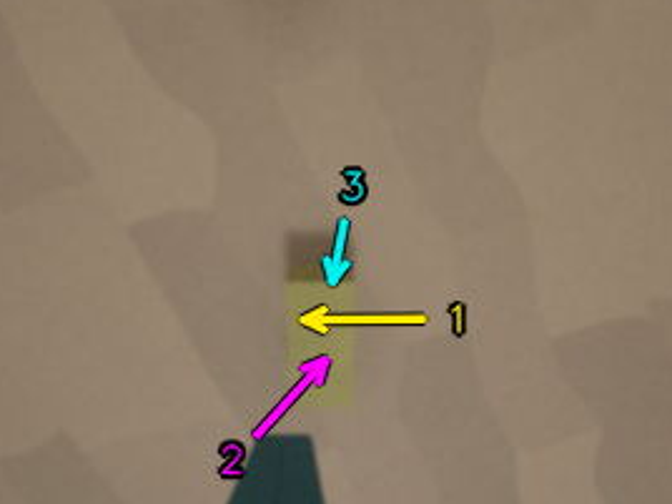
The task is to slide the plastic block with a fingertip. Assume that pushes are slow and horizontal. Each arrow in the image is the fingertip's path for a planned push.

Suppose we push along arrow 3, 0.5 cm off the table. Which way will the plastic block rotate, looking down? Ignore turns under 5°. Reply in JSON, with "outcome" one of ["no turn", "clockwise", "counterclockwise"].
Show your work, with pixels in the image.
The push goes from (344, 221) to (332, 281).
In the image, it goes mostly down.
The center of mass is at (321, 337).
The push's line passes through the center of mass.
Pushing down, through the center of mass, slides it with almost no turn.
Answer: {"outcome": "no turn"}
